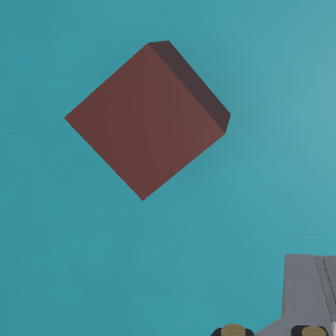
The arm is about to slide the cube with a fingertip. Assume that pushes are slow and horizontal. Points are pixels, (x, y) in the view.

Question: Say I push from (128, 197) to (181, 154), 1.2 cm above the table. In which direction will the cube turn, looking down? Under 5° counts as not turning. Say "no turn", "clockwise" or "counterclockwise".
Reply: counterclockwise
